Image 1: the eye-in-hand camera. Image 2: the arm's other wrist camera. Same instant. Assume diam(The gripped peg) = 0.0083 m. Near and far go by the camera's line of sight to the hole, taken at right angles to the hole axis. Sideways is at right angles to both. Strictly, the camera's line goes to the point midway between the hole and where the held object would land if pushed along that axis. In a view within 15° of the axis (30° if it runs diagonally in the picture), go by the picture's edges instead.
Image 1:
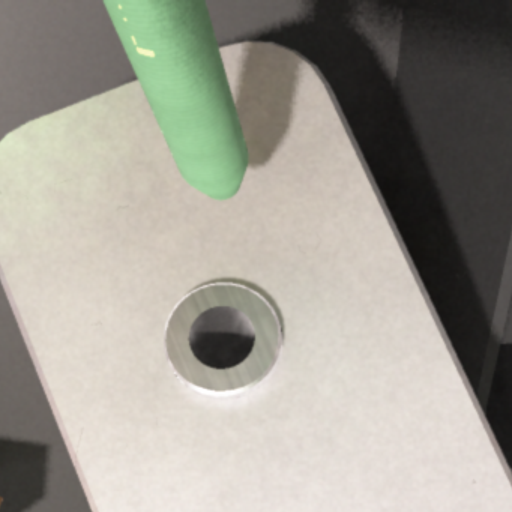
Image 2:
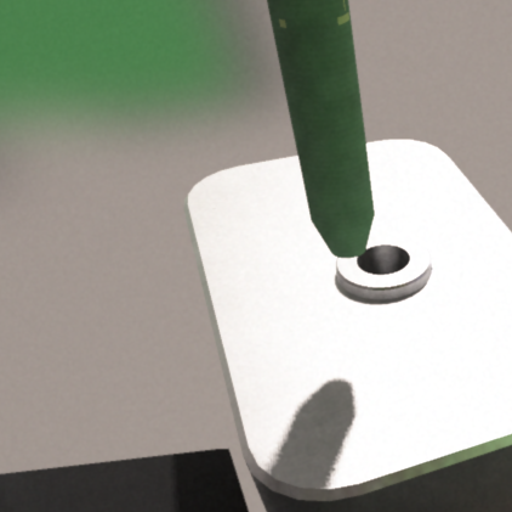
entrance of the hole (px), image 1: (221, 337)
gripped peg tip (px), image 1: (221, 181)
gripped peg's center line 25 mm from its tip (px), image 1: (168, 35)
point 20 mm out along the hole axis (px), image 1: (187, 268)
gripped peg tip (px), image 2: (348, 248)
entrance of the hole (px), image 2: (383, 259)
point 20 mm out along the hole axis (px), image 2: (367, 139)
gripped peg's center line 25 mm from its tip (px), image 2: (315, 47)
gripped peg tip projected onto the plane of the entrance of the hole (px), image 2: (360, 317)
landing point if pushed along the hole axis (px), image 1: (237, 230)
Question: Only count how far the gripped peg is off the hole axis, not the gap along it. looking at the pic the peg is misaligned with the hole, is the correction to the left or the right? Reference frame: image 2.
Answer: to the right
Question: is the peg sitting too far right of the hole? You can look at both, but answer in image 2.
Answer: no
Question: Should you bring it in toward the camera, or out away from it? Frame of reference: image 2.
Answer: Out away from it
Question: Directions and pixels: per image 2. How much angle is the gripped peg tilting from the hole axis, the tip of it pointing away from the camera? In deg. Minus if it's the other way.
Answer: -2
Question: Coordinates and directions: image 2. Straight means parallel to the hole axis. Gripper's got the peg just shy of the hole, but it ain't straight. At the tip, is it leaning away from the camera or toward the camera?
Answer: Toward
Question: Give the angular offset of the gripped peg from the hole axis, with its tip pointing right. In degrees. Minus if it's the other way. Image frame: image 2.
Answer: -1
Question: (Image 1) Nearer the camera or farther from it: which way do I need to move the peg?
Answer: Nearer the camera.
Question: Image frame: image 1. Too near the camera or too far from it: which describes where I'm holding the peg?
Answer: Too far from it.
